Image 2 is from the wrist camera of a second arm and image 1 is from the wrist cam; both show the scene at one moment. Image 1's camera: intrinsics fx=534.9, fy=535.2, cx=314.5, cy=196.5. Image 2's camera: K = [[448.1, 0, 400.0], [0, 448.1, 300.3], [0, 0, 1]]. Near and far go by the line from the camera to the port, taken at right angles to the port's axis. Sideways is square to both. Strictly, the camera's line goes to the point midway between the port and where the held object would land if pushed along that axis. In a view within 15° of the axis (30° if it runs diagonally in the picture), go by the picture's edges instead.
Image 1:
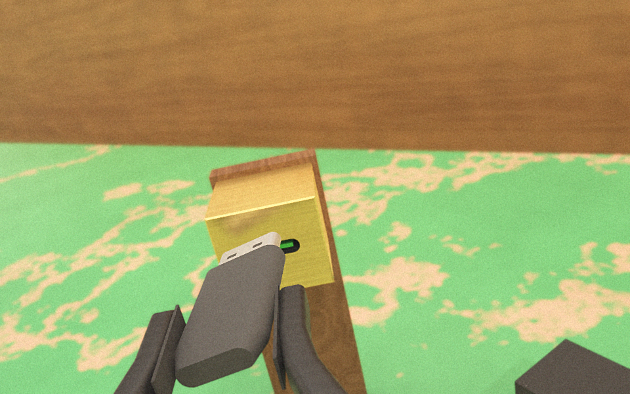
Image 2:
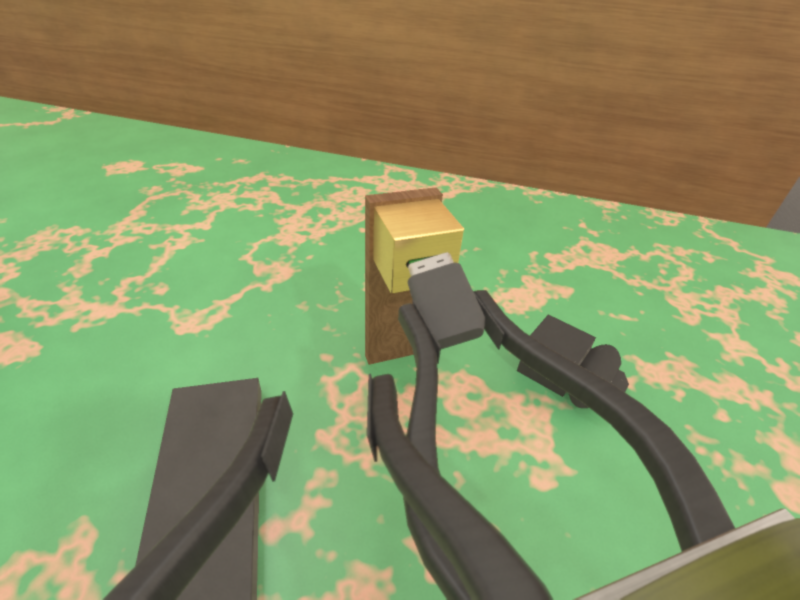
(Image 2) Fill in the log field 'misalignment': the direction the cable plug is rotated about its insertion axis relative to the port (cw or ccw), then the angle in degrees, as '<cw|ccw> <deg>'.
ccw 17

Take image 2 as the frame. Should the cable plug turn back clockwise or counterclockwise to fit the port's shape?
clockwise

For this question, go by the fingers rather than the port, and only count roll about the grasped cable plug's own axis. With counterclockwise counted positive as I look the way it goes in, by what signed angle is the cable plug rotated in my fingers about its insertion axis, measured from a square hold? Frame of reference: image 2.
18°

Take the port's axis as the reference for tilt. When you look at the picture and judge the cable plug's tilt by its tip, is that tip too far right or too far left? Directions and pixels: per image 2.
The tip is too far right.

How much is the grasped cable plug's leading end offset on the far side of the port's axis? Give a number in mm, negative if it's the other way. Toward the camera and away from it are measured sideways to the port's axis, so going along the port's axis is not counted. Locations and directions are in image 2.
-8

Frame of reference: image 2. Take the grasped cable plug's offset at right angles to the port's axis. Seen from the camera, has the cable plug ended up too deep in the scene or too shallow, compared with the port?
Too shallow

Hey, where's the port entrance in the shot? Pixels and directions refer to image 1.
(268, 250)

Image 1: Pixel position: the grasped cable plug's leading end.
(251, 247)

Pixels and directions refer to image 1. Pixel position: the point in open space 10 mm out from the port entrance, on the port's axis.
(267, 266)

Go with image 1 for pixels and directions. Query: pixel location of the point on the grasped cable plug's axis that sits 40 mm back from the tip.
(220, 348)

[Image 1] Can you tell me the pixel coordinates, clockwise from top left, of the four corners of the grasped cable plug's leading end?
(219, 254), (275, 229), (283, 241), (227, 265)

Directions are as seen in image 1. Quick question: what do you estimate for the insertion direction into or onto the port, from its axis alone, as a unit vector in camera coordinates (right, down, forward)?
[-0.05, -0.39, 0.92]

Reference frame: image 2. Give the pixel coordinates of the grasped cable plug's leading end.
(429, 261)

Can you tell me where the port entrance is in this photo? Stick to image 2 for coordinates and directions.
(425, 261)

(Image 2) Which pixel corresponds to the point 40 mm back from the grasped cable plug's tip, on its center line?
(454, 327)

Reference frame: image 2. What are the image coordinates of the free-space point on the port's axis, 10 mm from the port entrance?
(433, 273)

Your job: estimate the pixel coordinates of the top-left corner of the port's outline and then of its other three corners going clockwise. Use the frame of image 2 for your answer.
(406, 260), (445, 253), (444, 262), (405, 268)

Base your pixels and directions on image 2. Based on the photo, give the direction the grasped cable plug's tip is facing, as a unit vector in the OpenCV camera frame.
[-0.20, -0.69, 0.69]

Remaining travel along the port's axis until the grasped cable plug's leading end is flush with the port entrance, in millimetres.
10 mm

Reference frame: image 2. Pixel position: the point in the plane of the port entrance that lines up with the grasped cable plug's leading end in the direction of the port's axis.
(421, 249)

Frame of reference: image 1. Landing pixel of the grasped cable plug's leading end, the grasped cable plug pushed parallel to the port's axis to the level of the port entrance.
(253, 232)

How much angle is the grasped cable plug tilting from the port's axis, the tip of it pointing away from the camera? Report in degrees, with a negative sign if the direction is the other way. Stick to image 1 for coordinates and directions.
-7

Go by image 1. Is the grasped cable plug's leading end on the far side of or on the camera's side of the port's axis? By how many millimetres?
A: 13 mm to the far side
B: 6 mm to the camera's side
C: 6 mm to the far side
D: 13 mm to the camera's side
B

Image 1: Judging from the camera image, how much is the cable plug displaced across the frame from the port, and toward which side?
5 mm toward the left
